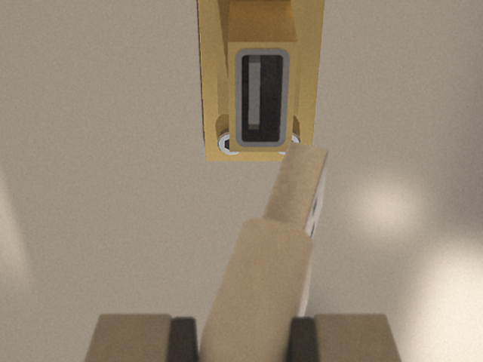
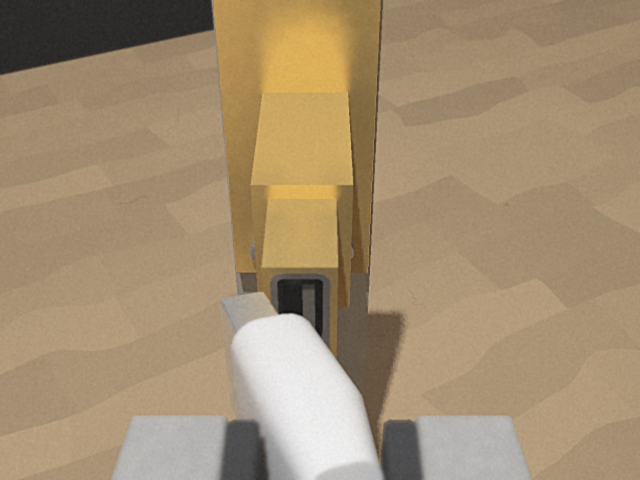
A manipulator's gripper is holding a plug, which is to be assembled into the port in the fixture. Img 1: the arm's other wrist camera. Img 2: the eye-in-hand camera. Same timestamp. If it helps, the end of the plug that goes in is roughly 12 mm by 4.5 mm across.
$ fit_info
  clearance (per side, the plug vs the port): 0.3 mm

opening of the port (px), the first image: (261, 100)
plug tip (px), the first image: (306, 175)
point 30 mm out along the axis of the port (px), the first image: (270, 276)
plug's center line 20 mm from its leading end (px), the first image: (256, 330)
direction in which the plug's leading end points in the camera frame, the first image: [0.31, -0.79, 0.53]
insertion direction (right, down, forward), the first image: [0.00, -0.61, 0.79]
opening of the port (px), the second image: (300, 320)
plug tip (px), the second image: (246, 348)
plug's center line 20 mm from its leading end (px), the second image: (303, 460)
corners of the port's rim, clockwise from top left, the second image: (276, 278), (323, 278), (323, 359), (280, 359)
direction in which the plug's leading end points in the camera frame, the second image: [-0.31, -0.32, 0.90]
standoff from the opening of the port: 9 mm
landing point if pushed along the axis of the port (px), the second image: (252, 288)
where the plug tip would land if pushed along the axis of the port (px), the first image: (300, 133)
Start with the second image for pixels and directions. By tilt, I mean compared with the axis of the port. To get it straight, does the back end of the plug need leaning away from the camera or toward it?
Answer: Away from the camera
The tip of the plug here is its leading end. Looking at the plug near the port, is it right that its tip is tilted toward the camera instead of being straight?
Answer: No
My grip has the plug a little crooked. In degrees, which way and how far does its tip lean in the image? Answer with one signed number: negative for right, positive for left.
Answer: 16.5°
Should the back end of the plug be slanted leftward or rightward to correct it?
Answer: It should be slanted leftward.
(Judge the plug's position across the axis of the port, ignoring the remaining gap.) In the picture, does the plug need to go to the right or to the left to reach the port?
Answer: It needs to go to the right.
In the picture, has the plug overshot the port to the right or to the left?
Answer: It has overshot to the left.
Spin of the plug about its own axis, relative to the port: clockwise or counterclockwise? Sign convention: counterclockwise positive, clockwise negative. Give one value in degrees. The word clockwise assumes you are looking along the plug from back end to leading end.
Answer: 0.0
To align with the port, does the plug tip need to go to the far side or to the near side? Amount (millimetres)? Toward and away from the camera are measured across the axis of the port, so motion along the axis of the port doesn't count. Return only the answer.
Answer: far side, 4 mm
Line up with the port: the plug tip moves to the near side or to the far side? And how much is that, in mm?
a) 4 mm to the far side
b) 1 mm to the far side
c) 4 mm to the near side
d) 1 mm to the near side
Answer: a
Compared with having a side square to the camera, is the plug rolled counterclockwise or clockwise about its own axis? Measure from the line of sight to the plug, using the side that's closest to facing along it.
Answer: clockwise
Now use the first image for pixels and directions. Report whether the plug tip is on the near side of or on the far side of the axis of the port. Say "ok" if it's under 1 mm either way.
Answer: far side
